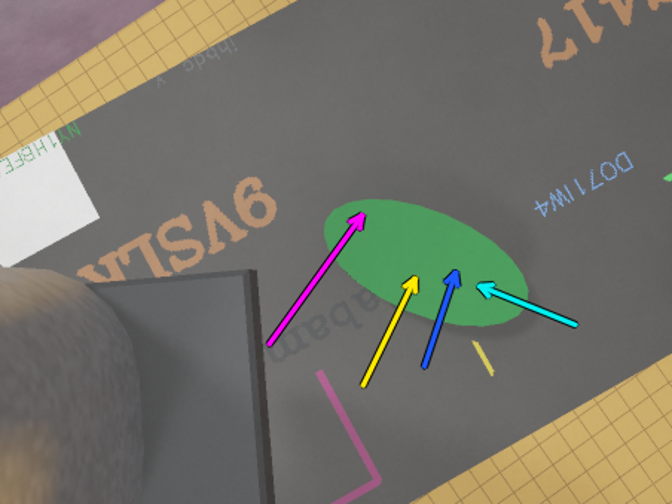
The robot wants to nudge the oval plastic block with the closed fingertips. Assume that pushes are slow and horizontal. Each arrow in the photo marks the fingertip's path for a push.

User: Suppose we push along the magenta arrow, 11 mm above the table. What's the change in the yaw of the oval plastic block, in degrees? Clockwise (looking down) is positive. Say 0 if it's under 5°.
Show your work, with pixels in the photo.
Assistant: The push goes from [269, 344] to [362, 215].
In the photo, it goes mostly up.
The center of mass is at [422, 263].
The push's line passes left of the center of mass.
Pushing up, left of the center of mass, turns it clockwise.
Answer: 32
